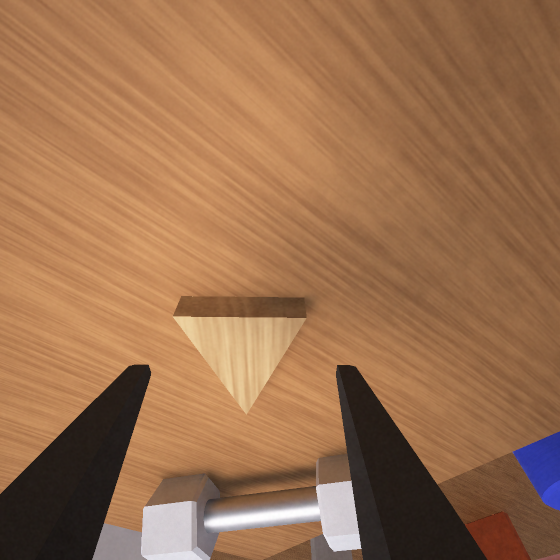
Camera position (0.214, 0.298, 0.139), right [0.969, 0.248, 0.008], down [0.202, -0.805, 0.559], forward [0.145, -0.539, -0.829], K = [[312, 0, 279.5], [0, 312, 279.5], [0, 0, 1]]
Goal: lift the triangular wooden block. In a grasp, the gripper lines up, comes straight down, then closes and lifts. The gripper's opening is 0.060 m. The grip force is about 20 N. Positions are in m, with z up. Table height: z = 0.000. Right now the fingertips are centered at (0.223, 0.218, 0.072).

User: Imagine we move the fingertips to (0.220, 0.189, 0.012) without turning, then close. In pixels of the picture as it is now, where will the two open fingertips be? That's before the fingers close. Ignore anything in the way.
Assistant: (181, 313) and (294, 313)

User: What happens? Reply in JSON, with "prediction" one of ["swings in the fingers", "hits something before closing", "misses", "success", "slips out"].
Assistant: {"prediction": "hits something before closing"}
